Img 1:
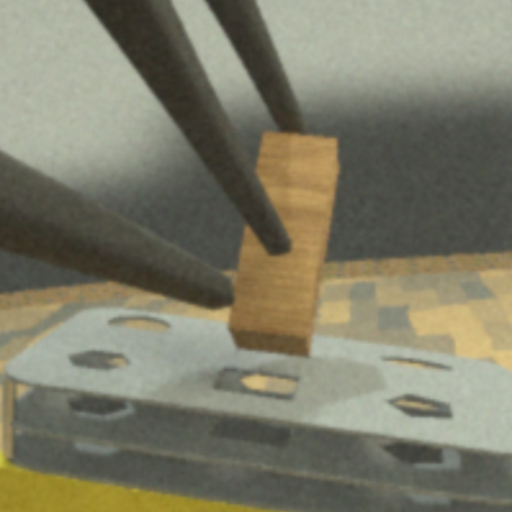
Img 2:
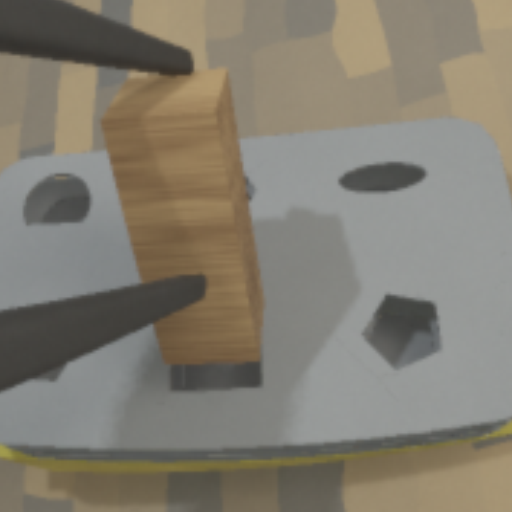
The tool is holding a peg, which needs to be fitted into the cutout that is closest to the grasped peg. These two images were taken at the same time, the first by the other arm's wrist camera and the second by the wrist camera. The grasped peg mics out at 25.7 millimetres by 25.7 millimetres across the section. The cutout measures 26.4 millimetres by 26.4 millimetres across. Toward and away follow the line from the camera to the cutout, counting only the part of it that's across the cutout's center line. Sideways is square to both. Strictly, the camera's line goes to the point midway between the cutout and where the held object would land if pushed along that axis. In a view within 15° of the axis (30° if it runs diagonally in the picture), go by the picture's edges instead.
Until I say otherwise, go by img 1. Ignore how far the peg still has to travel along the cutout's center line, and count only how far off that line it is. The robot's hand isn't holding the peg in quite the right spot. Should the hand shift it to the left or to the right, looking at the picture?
It should shift it to the left.
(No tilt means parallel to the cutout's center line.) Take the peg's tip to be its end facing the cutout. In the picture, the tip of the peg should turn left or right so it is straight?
right
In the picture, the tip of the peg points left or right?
left
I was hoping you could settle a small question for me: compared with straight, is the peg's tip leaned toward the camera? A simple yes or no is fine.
Yes
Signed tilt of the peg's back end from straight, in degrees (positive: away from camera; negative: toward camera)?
+31°
